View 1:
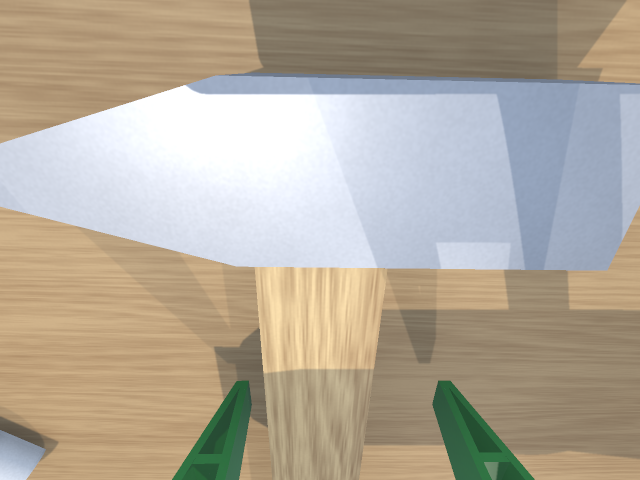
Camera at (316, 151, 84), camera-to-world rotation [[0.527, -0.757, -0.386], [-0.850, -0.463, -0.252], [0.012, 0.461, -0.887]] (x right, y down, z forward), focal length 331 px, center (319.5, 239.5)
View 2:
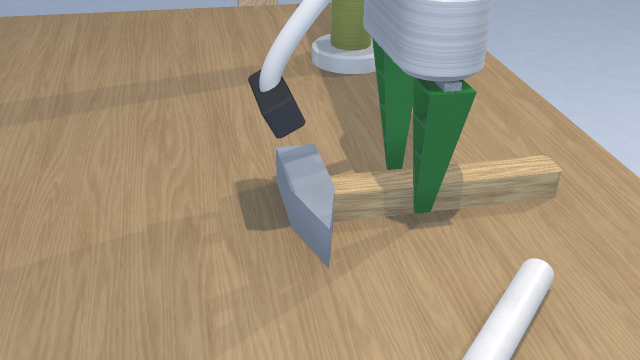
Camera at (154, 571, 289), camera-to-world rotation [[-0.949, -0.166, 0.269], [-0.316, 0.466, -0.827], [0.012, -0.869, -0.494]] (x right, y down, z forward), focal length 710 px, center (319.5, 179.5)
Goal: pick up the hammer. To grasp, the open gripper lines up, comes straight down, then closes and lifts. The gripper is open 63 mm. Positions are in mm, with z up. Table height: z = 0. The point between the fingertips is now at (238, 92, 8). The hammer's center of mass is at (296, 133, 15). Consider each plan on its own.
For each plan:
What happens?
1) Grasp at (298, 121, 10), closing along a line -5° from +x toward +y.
A finger hits the hammer on the way in.
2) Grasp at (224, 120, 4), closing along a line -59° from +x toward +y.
A finger hits the hammer on the way in.
